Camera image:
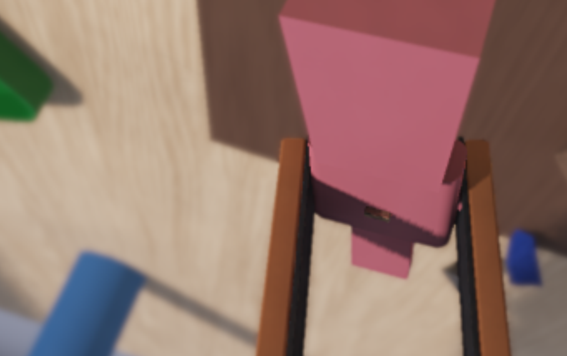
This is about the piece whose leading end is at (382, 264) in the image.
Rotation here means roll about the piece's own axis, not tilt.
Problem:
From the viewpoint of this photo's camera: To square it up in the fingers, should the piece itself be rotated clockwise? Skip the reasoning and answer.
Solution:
no
